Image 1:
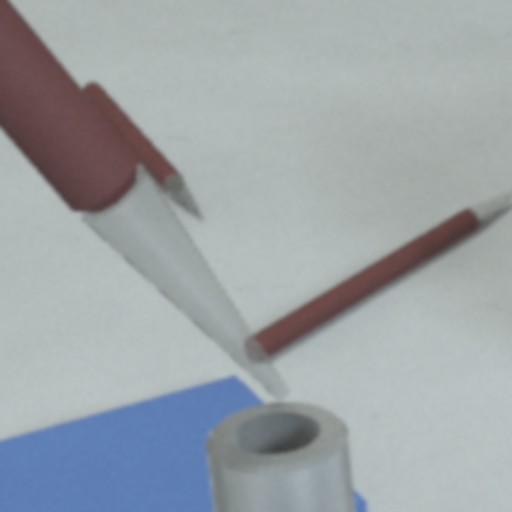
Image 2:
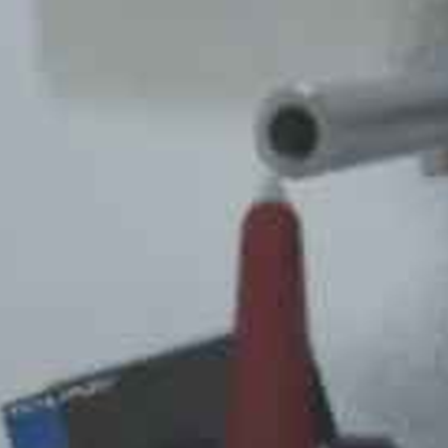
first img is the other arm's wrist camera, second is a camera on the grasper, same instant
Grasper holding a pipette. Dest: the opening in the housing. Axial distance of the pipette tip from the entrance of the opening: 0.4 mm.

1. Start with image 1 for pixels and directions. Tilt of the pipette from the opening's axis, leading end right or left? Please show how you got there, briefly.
Leading end at (283, 395)
20 mm back along its center line: (102, 180)
If it were straight, that would be at (254, 127)
The difference has a component of 158.1 px left
At about 15.59 px/mm, that's 158.1 / 15.59 = 10.1 mm
Its back end leans asin(10.1 / 20) = 30° that way, so its leading end points right
=> right
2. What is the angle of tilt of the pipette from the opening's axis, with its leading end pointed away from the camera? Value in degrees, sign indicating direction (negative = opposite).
1
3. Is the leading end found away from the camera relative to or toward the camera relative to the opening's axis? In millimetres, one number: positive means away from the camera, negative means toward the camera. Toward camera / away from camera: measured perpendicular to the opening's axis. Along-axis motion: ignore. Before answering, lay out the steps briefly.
Image 1: leading end at (283, 395), opening at (276, 432)
Image 2: leading end at (271, 171), opening at (292, 133)
Let g be the gap along the axis, d the offset away from image 1's camera, and s the offset to the right in image 1
s ≈ 0.8 mm
In image 1 it looks 2.6 mm out along the axis: 0.88 g + 0.48 d = 2.6
In image 2 it looks 3.6 mm across the axis (down is positive): 0.87 d - 0.49 s = 3.6
Solving: g = 0.5 mm, d = 4.6 mm
=> 4.6
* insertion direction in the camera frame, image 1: [0.01, 0.86, 0.51]
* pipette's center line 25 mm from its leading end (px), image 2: (271, 247)
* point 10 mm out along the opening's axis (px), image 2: (243, 140)
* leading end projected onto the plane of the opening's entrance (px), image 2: (273, 171)
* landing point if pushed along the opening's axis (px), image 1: (284, 400)
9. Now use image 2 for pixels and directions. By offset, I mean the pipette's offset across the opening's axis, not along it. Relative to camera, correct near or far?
Near
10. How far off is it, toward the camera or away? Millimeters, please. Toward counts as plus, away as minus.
-3.0 mm
